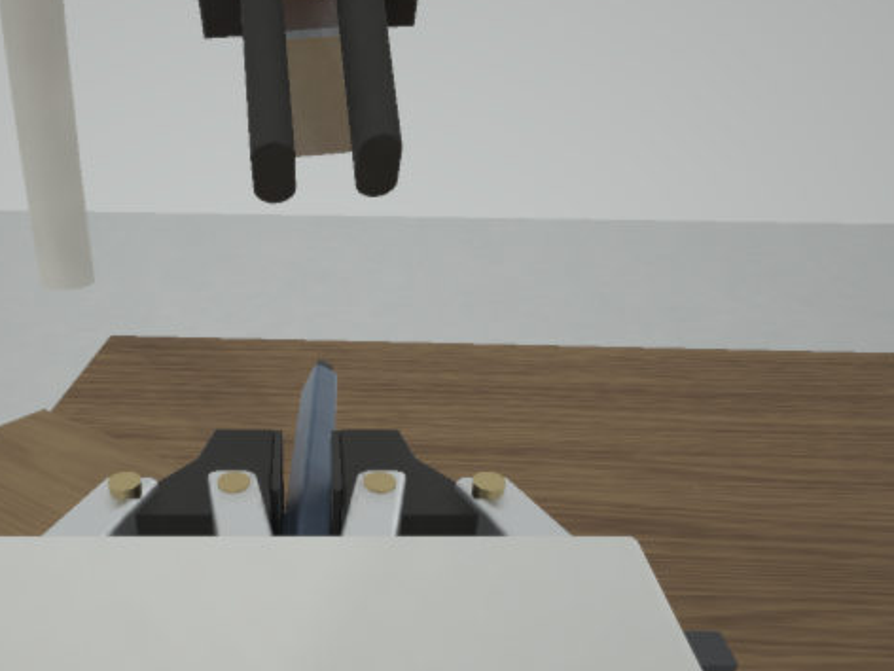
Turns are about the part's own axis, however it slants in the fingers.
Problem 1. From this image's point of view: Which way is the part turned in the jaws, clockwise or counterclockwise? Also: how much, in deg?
Clockwise, 26°
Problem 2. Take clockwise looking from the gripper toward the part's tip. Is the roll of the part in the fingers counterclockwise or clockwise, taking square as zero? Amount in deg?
Clockwise, 26°
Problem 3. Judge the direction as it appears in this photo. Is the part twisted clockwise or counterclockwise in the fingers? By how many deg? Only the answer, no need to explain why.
Clockwise, 26°
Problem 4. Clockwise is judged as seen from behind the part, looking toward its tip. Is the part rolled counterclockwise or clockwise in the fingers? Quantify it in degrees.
Clockwise, 26°
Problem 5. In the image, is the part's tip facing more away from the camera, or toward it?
Away
